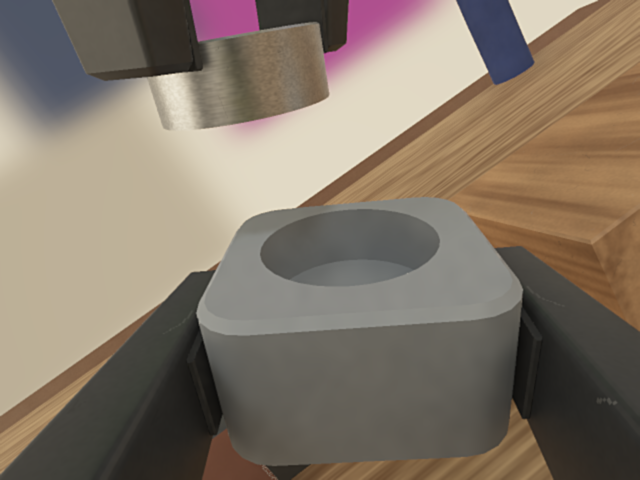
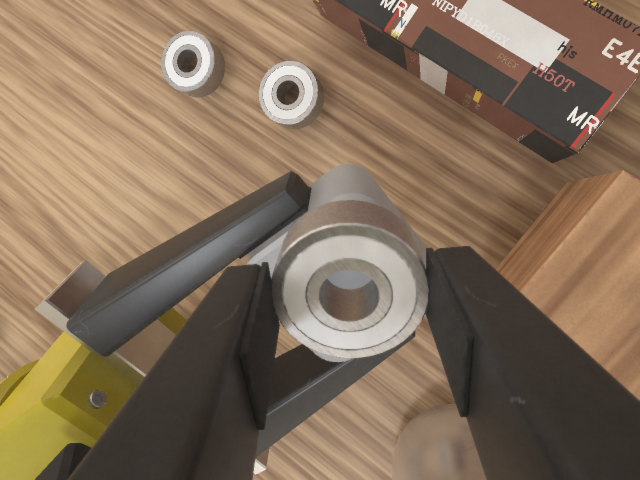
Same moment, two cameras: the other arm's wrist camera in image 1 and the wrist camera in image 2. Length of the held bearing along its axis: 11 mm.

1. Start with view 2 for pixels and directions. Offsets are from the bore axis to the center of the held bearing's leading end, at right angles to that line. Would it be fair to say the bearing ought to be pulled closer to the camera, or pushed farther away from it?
pushed
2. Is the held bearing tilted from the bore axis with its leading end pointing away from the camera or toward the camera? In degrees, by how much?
away, 2.1°
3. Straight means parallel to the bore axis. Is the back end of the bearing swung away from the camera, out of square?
No
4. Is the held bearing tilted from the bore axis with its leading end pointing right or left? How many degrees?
right, 3.0°
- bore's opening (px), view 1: [348, 240]
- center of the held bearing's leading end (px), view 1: [247, 108]
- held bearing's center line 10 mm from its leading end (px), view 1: [232, 43]
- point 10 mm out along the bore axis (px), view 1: [343, 180]
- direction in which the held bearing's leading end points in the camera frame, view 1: [0.16, 0.89, 0.43]
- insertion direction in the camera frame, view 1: [0.10, 0.91, 0.41]
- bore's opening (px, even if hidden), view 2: [347, 285]
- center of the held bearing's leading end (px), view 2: [349, 266]
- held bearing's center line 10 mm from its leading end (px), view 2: [349, 294]
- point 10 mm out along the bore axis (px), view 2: [349, 309]
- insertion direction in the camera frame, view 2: [0.01, -0.46, 0.89]
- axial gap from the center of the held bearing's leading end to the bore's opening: 20.5 mm
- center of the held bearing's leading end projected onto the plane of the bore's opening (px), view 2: [345, 221]
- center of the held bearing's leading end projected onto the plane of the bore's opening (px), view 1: [266, 224]
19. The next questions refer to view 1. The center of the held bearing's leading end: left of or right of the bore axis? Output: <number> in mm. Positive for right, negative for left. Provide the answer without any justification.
-13.5
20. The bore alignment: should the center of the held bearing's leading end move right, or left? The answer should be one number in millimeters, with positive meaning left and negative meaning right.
-13.5
